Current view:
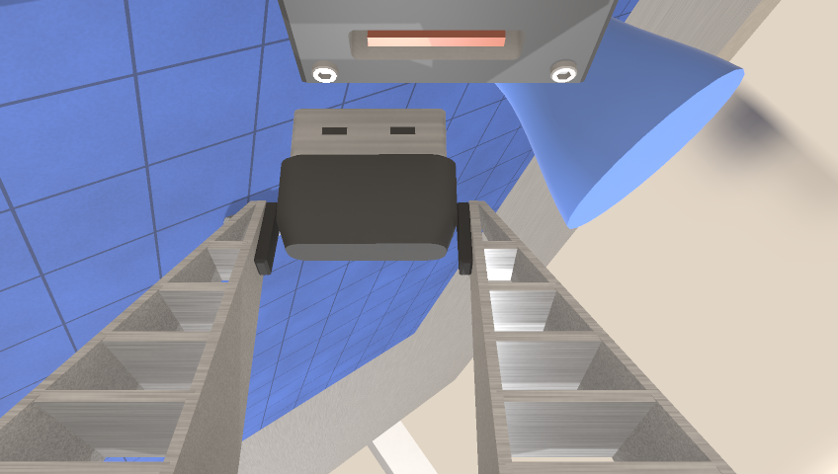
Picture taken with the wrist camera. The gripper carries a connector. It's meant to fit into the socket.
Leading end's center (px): [370, 118]
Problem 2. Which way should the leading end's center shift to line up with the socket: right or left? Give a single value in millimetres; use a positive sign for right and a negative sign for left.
12.2
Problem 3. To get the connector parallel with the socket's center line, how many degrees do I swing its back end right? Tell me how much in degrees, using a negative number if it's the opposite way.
0
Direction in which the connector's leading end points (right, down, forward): [0.00, -0.93, 0.37]
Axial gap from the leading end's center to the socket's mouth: 2.8 mm
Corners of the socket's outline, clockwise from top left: [347, 29], [526, 29], [519, 59], [352, 59]
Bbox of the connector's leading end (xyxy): [293, 107, 445, 128]
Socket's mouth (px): [436, 45]
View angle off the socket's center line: 50°
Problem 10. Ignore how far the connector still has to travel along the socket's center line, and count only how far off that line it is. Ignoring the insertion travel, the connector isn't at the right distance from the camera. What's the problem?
It's too far from the camera.
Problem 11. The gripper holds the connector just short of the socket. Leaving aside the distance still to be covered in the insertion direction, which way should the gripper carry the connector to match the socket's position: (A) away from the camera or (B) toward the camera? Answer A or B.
B
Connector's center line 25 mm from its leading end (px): [367, 231]
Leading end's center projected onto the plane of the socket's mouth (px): [371, 107]
